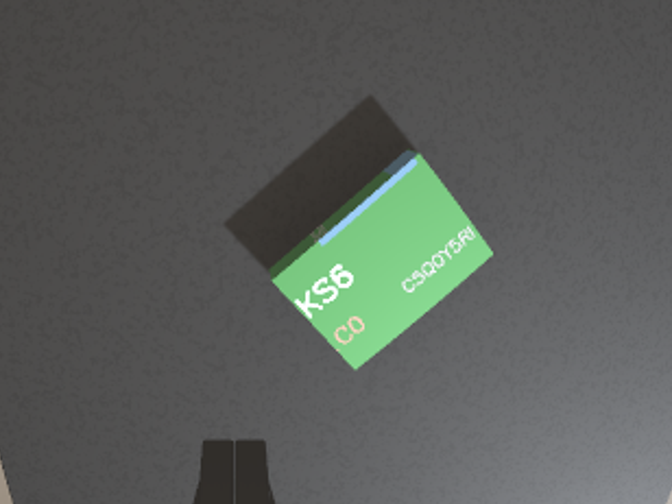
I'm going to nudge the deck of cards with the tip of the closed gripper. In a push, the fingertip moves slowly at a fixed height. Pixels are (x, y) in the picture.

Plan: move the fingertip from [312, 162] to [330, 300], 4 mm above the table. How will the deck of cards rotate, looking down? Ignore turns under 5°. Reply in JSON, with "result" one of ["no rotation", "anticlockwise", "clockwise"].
{"result": "anticlockwise"}
